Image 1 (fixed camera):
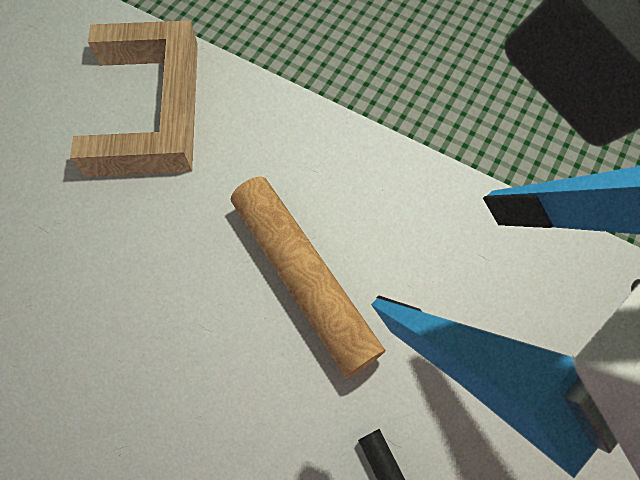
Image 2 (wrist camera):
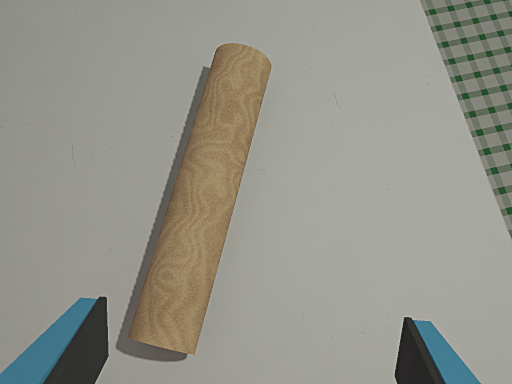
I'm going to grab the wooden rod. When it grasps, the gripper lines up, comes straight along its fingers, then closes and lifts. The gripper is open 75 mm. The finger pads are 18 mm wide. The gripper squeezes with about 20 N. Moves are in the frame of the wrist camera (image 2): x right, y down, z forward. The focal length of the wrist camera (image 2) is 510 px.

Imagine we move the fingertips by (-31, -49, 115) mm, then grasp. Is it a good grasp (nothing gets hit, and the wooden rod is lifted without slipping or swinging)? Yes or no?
No
